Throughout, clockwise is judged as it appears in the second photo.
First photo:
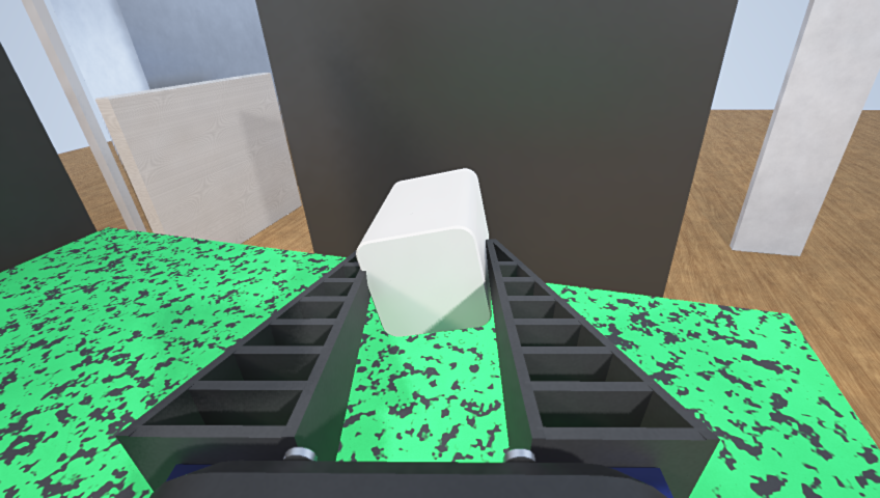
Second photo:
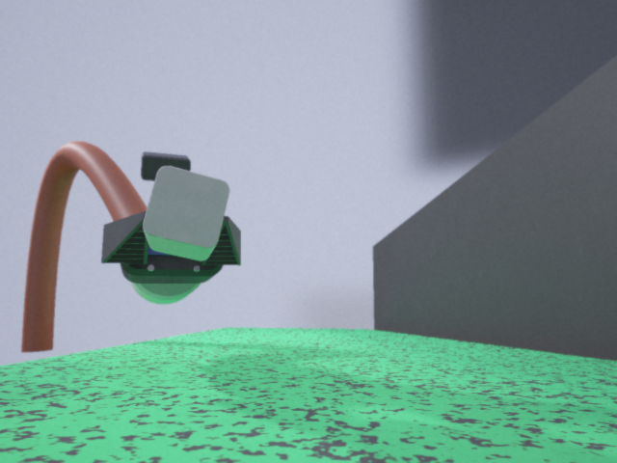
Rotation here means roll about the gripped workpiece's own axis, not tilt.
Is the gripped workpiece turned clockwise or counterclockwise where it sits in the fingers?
Clockwise

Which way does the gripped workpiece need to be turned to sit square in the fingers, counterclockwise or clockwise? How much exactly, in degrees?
Counterclockwise, 12.1 degrees

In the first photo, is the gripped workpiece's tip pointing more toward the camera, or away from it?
Away
